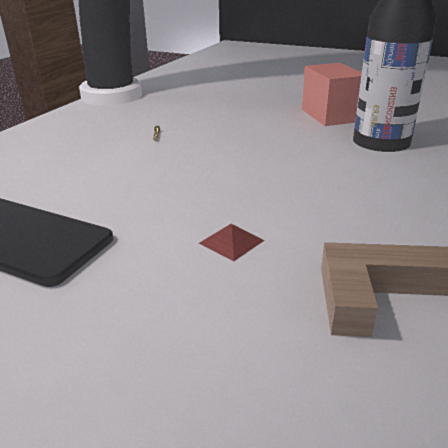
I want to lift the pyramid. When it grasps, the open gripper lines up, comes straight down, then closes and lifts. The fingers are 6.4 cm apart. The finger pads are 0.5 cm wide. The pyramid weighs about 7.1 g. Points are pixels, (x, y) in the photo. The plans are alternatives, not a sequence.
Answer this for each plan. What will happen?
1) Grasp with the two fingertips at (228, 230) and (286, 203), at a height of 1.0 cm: A finger hits the pyramid on the way in.
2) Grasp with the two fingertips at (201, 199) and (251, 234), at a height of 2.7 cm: The fingers miss it, and close on air.
